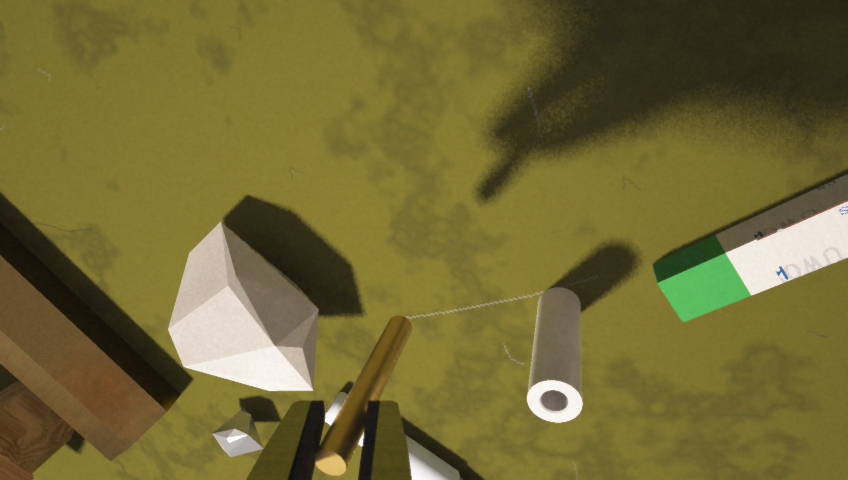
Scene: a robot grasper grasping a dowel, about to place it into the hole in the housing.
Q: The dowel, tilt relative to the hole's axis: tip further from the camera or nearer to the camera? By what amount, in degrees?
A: 0 degrees

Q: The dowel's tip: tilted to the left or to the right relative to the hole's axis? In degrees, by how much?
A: 0 degrees

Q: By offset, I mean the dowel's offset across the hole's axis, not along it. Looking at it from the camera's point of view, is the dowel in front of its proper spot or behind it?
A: front

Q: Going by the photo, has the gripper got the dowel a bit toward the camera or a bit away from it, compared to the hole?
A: A bit toward the camera, 10 mm.

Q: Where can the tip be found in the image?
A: (400, 325)

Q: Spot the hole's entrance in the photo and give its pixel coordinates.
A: (554, 401)

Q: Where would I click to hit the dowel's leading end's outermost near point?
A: (402, 315)

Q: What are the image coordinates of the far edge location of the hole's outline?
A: (550, 411)

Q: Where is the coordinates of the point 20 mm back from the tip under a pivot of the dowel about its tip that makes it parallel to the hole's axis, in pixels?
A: (372, 380)

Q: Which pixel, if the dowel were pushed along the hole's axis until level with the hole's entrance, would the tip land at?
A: (402, 322)
